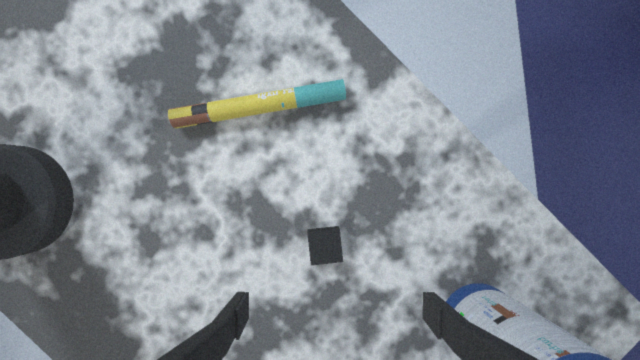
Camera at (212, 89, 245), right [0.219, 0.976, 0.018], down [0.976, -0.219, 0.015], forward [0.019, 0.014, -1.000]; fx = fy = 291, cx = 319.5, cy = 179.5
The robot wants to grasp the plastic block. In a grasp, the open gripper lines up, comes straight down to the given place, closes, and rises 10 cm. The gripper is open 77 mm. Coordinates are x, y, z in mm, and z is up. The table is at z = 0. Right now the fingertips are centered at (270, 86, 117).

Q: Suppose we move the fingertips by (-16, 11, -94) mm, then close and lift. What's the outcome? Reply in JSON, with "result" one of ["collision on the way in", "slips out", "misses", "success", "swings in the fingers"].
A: {"result": "misses"}
